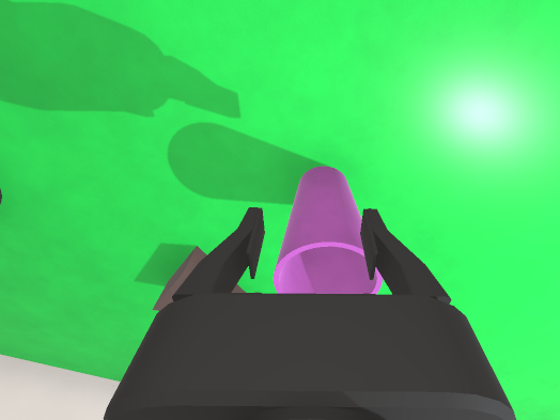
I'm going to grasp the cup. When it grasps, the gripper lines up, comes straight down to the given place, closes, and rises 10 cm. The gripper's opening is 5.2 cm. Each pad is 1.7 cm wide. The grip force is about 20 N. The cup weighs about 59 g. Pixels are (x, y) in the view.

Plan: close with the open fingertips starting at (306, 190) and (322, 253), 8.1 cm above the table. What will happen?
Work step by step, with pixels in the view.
Way in: clear.
The fingers overlap it by 2.0 cm from their tips.
Width at the pads: 0.6 cm
Once gripped, the pads press on it about 5° from head-on.
Weight: about 59 g
Center of mass: (325, 223), 3.0 cm horizontally from the middle of where it's gripped
The pads can hold that.
Answer: It's held firmly, and lifts cleanly.
